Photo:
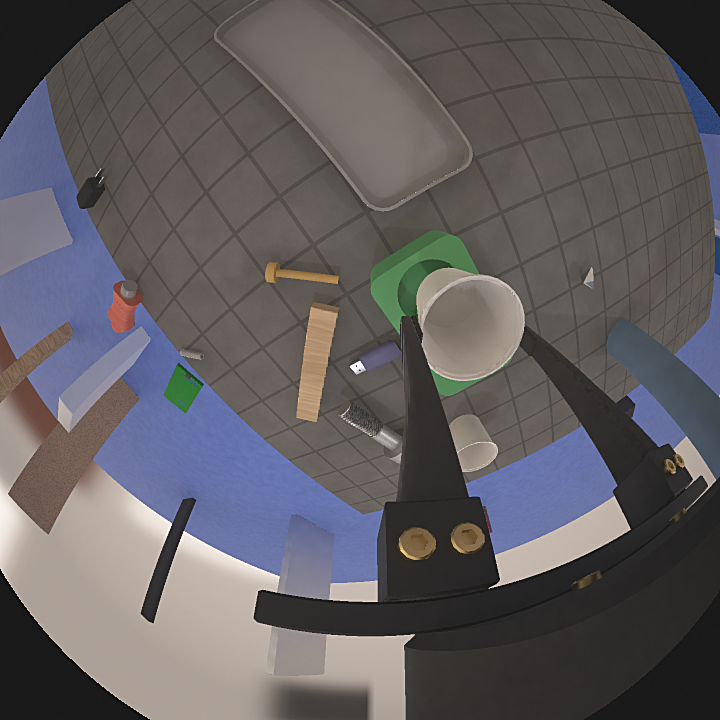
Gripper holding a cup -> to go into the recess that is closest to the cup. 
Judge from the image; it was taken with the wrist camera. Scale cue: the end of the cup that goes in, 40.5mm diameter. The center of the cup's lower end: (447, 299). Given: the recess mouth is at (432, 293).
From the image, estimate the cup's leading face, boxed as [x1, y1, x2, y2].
[416, 268, 477, 328]
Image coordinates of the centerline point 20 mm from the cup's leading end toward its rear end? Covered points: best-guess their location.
(456, 310)
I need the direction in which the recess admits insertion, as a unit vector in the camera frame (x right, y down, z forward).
[0.01, -0.51, 0.86]
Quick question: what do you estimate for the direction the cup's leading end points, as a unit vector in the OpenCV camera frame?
[0.01, -0.50, 0.87]
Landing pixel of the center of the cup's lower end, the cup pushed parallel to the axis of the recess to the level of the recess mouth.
(441, 291)
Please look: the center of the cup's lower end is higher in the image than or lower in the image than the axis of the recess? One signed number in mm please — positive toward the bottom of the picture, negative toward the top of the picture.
-1.9
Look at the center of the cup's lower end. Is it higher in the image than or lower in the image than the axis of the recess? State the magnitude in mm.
1.9 mm higher
